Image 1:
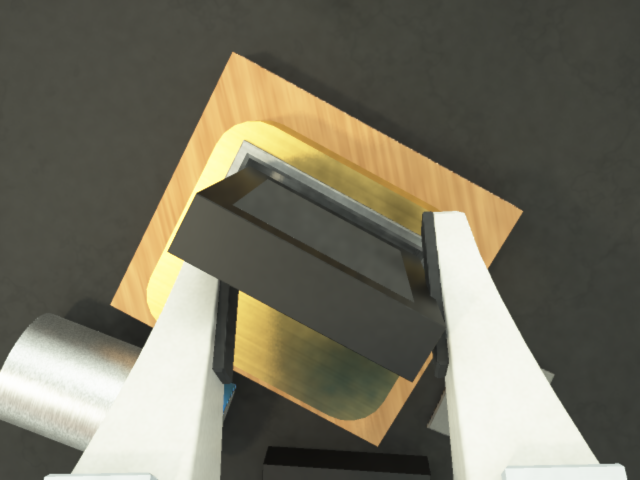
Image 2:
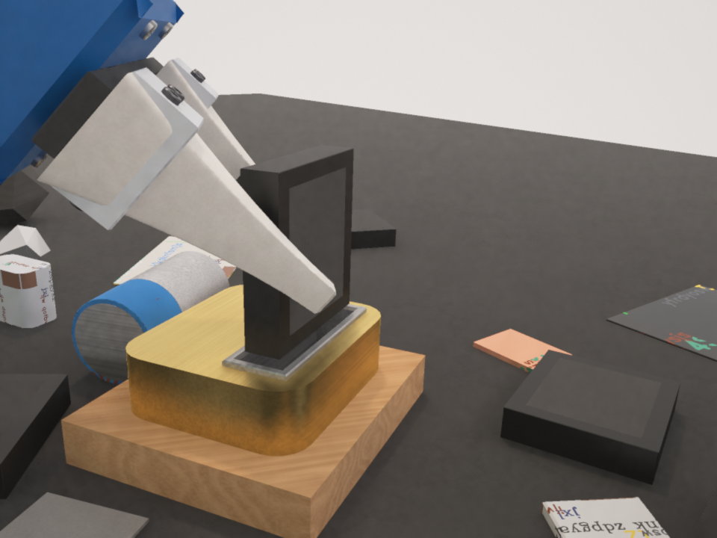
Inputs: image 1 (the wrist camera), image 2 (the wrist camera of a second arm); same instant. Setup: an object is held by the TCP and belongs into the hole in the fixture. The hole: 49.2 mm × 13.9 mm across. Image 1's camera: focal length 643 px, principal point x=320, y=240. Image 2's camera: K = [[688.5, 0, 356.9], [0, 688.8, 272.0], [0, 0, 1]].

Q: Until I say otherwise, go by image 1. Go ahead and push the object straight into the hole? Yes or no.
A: Yes. It's lined up and straight, so push it straight in.
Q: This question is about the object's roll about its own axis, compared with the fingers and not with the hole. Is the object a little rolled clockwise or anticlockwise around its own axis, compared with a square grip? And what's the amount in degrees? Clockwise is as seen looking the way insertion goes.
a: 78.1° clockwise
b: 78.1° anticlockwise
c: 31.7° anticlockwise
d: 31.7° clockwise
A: d
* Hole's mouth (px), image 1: x=324, y=230
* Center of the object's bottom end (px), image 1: x=324, y=231
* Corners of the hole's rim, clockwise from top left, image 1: x=248, y=157, x=426, y=254, x=397, y=301, x=223, y=207
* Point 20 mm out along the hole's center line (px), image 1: x=318, y=247
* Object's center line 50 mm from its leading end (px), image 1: x=307, y=287
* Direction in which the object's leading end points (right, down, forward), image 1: [0.06, -0.20, 0.98]
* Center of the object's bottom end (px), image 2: x=301, y=325
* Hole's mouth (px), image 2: x=301, y=331
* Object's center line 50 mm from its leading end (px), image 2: x=302, y=163
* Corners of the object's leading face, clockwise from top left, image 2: x=244, y=351, x=319, y=298, x=349, y=304, x=279, y=360
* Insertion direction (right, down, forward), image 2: [-0.03, 0.95, 0.32]
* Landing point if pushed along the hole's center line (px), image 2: x=301, y=331
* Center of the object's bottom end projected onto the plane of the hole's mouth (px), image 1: x=324, y=230
